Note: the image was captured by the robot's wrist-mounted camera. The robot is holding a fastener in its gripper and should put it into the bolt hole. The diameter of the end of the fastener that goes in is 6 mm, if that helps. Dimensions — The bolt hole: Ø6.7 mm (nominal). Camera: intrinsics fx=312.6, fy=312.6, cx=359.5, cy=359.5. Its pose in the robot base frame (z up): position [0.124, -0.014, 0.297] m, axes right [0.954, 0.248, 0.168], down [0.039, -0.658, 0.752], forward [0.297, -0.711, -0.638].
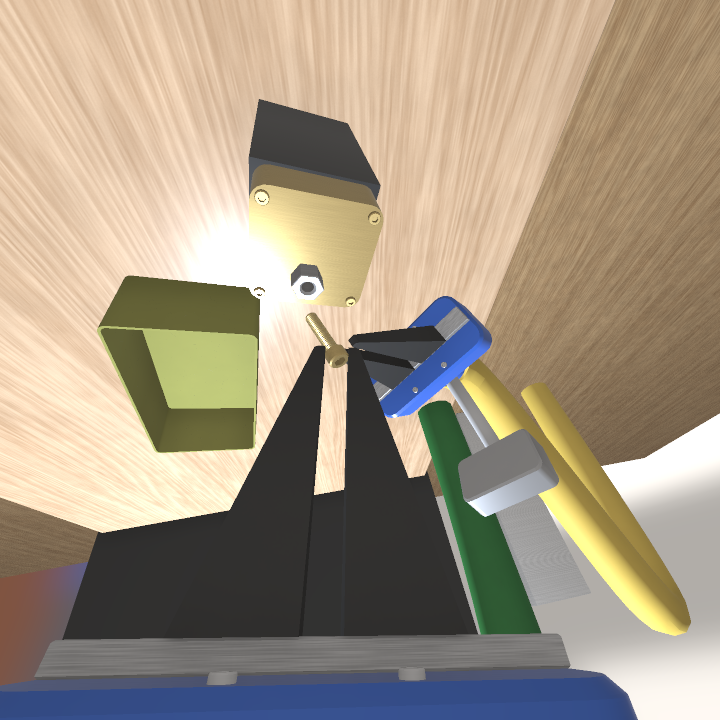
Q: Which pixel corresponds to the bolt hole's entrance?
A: (307, 288)

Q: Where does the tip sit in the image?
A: (310, 317)

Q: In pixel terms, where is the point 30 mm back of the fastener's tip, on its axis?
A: (339, 360)

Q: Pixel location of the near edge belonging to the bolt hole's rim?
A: (307, 283)

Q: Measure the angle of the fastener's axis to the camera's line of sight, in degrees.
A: 46°

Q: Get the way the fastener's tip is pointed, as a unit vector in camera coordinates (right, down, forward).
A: [-0.49, -0.69, 0.53]

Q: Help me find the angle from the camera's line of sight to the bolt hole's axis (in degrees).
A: 36°

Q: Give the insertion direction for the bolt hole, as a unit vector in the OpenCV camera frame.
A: [-0.17, -0.75, 0.64]

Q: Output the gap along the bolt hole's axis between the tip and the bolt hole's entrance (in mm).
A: 24.7 mm

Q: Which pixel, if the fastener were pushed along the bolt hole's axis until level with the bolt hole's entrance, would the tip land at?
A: (307, 285)

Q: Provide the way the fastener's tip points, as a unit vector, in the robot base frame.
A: [-0.34, -0.05, -0.94]

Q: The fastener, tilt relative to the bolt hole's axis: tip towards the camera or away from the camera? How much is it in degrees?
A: Towards, 2°

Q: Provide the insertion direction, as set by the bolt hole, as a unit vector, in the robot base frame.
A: [0.00, 0.00, -1.00]

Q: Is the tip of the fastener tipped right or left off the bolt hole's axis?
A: Left

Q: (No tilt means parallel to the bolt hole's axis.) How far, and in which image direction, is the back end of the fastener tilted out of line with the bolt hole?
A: 20° to the right
